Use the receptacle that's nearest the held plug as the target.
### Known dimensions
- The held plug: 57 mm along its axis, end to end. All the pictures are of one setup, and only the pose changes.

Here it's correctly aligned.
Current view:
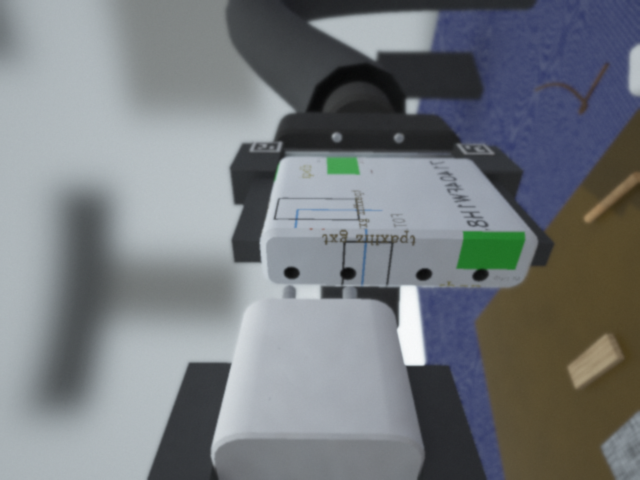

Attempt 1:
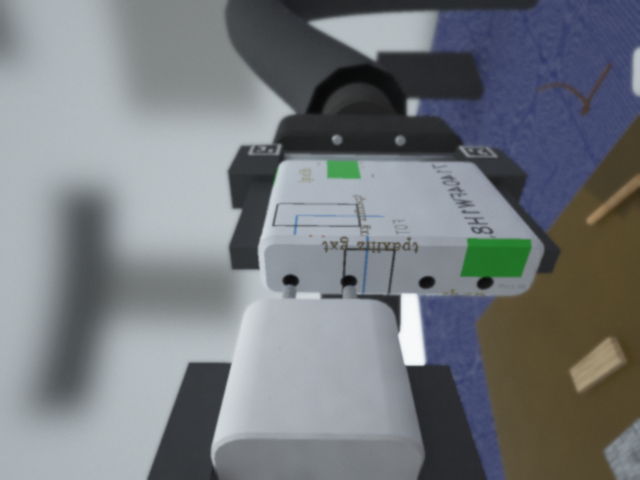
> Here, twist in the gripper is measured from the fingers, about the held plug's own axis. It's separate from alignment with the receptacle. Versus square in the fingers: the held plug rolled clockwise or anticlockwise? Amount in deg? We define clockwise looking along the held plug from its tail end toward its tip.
0.0°

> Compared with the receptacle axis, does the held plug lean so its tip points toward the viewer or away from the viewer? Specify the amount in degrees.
0.0°

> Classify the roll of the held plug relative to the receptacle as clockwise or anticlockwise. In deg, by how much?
0.0°

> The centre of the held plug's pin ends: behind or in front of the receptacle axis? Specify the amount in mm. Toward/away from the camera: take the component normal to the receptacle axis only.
0.1 mm behind
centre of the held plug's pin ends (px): (319, 289)
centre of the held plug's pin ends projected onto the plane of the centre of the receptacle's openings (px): (319, 281)
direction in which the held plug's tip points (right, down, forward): [0.01, -0.54, 0.84]

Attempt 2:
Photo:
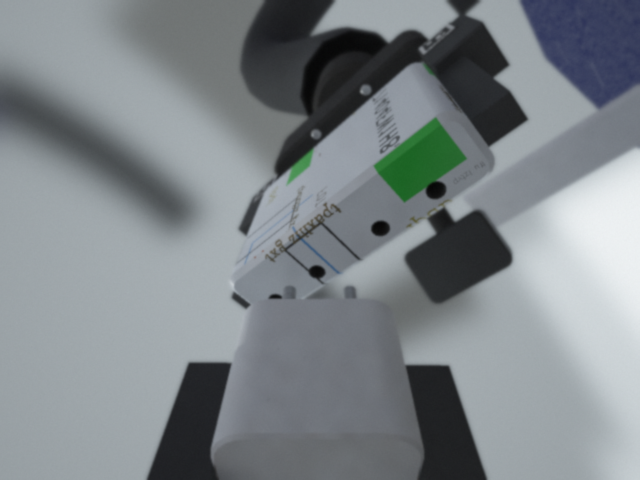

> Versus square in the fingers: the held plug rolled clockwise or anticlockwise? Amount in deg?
1.1° anticlockwise

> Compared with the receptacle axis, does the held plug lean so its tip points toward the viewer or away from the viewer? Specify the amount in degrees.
2.0° away

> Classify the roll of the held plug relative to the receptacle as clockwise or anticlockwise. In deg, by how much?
42.2° clockwise

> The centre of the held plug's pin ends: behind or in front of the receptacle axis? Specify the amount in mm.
3.3 mm in front
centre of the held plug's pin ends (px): (319, 289)
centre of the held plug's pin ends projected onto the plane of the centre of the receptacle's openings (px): (320, 282)
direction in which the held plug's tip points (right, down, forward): [0.01, -0.54, 0.84]

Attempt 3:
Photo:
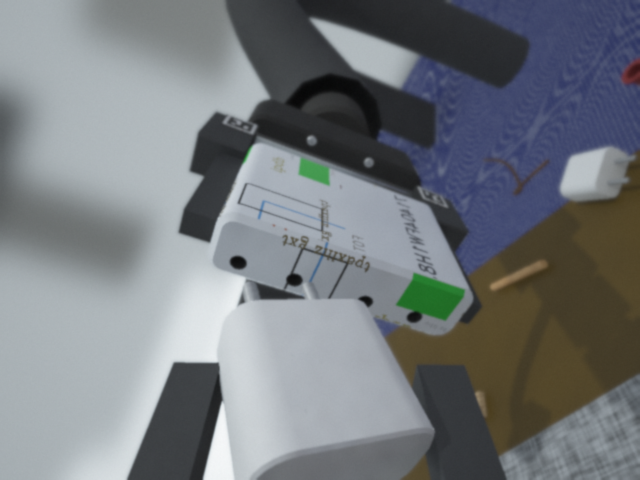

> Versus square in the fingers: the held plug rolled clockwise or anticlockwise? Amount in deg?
16.8° clockwise

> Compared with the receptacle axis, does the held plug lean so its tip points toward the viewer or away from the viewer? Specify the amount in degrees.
2.6° toward

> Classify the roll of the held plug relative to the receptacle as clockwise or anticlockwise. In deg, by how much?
5.1° anticlockwise
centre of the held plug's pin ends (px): (279, 285)
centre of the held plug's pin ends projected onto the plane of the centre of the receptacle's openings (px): (281, 272)
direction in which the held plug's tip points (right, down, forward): [-0.31, -0.60, 0.74]

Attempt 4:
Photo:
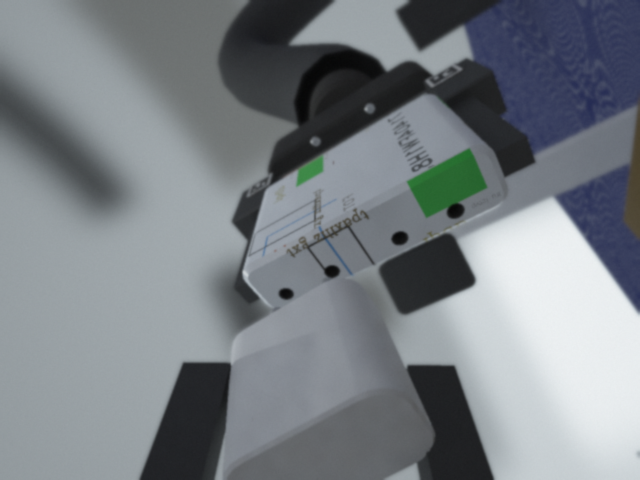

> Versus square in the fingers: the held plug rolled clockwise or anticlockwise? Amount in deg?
31.4° anticlockwise

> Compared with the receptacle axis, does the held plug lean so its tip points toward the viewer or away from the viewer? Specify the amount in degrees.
5.9° away

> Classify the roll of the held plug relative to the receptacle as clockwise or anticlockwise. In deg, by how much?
1.4° clockwise

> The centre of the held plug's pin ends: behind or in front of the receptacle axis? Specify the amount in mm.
2.7 mm in front
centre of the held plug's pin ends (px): (301, 297)
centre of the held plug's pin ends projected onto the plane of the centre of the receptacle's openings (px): (303, 276)
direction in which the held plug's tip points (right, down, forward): [-0.14, -0.45, 0.88]

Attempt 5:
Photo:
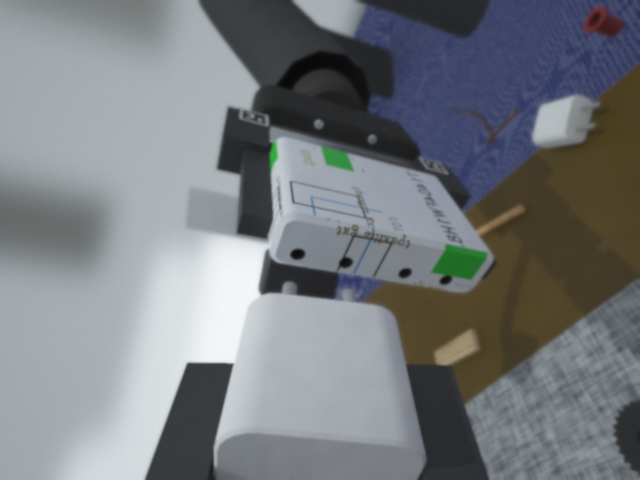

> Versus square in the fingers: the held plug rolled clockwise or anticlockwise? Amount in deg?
8.0° clockwise

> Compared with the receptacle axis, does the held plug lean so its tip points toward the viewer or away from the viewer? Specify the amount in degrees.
6.5° away

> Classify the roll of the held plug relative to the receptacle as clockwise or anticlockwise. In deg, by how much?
9.6° anticlockwise

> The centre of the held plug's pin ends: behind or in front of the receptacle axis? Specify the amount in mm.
6.4 mm in front
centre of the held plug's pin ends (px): (319, 289)
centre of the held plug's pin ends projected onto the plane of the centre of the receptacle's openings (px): (312, 246)
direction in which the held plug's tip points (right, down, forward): [0.01, -0.54, 0.84]

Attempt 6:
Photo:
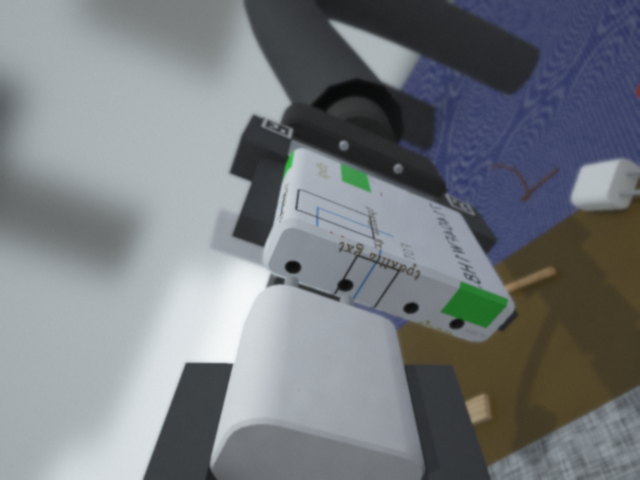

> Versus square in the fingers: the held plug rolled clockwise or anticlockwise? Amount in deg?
22.8° clockwise

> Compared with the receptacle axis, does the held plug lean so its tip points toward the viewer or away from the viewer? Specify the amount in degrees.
0.1° away

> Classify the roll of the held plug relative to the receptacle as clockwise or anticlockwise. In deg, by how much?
0.0°

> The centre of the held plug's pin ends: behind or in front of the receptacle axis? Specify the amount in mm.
0.1 mm in front
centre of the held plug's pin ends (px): (319, 289)
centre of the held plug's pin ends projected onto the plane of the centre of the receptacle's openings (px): (319, 276)
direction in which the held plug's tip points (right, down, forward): [0.01, -0.54, 0.84]

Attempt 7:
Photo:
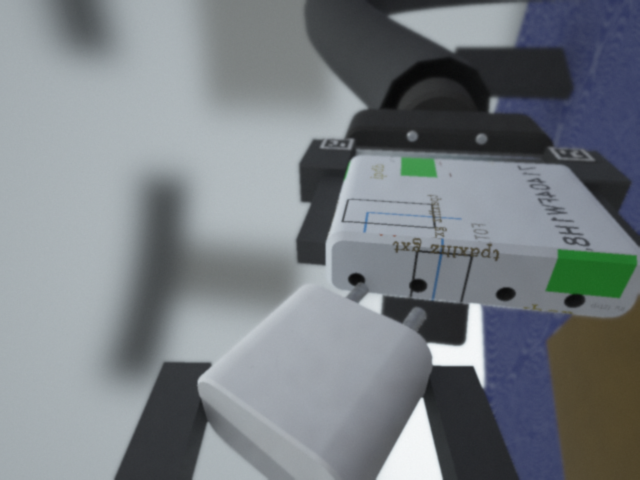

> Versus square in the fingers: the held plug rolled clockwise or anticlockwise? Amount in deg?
0.8° anticlockwise

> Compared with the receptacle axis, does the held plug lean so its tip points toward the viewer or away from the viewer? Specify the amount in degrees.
0.0°

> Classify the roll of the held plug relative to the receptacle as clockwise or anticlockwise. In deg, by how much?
1.4° clockwise

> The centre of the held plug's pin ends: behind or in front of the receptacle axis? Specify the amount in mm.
2.5 mm behind
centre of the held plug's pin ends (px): (390, 299)
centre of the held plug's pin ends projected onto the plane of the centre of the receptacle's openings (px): (391, 289)
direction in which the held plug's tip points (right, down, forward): [0.58, -0.47, 0.67]
